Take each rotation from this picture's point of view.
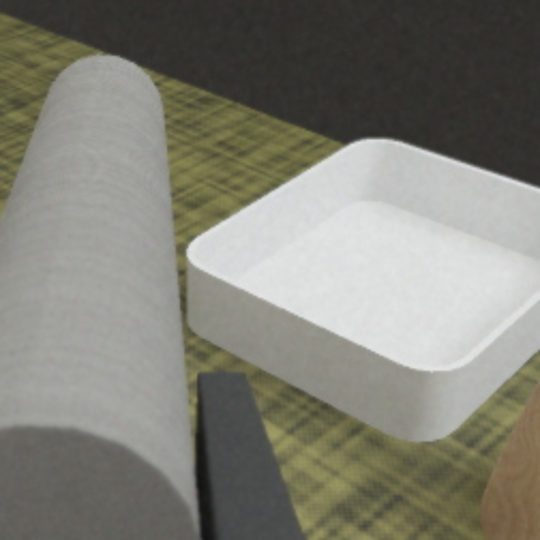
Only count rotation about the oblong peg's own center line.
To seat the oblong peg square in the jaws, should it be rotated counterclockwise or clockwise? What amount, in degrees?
5.4 degrees clockwise

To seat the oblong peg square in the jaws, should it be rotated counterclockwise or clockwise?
clockwise
